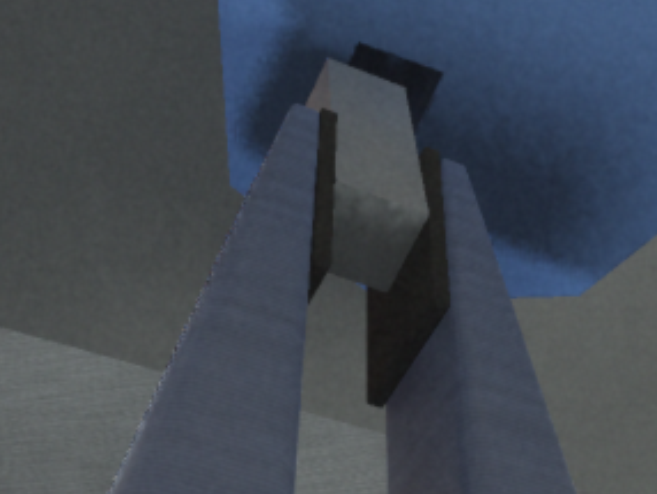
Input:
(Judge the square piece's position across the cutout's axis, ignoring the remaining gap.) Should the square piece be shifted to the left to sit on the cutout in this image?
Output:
No
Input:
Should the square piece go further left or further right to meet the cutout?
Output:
right
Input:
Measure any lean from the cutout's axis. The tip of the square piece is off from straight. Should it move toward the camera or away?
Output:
toward
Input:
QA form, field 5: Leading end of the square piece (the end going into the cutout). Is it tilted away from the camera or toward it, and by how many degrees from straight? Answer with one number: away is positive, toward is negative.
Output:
2°
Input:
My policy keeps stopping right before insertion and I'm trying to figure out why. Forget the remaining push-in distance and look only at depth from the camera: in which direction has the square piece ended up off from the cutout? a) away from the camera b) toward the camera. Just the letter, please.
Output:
b
